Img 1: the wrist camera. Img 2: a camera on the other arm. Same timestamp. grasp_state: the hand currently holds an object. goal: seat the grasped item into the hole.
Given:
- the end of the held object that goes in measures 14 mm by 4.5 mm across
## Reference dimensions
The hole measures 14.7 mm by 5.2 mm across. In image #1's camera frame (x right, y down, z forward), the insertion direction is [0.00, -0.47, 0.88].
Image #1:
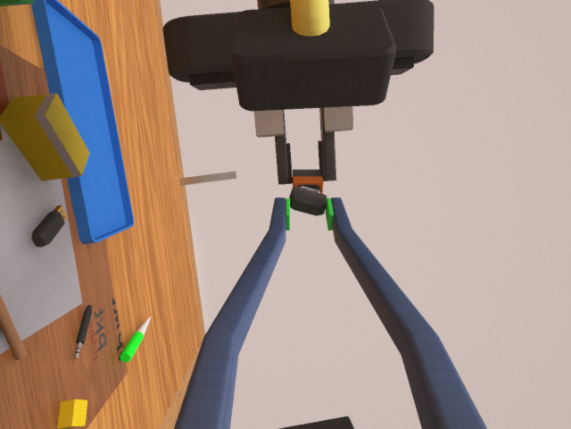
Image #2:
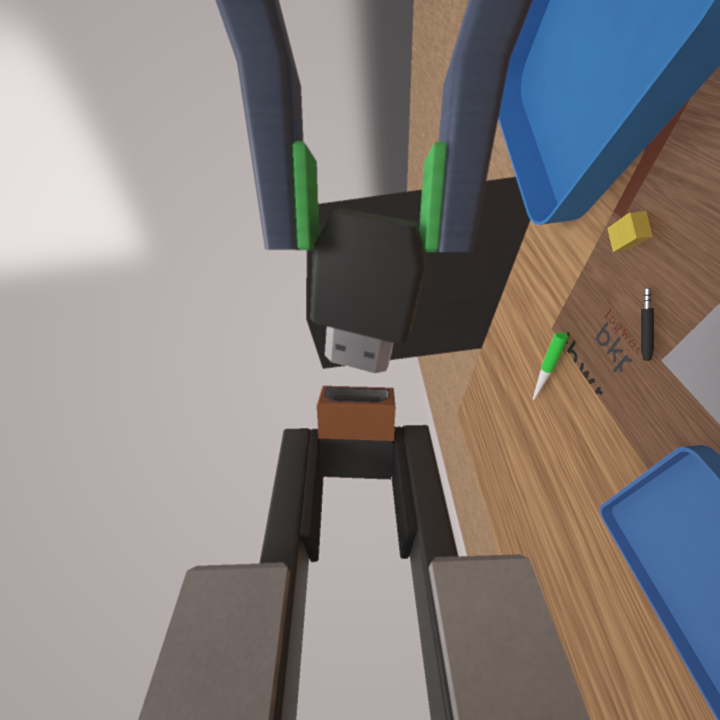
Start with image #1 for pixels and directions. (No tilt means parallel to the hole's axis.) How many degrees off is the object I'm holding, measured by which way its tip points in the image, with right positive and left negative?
6°
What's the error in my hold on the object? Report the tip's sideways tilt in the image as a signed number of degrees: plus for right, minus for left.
6°
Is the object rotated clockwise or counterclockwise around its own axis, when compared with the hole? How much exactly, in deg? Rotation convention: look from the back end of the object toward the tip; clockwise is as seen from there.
13° clockwise
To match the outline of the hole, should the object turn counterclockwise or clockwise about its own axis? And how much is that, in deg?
13° counterclockwise
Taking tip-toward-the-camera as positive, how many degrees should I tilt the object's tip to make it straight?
8 degrees
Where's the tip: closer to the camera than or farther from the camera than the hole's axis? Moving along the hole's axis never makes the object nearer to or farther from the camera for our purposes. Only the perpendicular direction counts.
closer
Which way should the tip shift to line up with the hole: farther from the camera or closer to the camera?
farther
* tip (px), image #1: [309, 191]
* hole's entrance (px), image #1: [308, 189]
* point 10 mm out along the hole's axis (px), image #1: [309, 196]
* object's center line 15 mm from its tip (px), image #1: [307, 199]
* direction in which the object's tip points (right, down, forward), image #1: [0.12, -0.35, 0.93]
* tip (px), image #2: [355, 362]
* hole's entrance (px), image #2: [356, 394]
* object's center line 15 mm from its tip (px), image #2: [364, 298]
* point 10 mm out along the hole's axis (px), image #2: [357, 357]
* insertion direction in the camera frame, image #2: [-0.01, 0.90, 0.44]
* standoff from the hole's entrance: 10.2 mm
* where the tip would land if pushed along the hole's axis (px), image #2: [355, 402]
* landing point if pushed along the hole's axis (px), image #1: [308, 184]
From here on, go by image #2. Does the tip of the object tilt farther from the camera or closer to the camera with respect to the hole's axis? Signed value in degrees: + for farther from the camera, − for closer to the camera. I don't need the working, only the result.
8
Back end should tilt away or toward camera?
away
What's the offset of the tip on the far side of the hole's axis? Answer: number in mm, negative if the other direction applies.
-3.1
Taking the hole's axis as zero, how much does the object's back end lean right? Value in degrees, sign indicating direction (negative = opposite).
6
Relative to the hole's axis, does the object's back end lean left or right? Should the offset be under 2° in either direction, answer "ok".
right
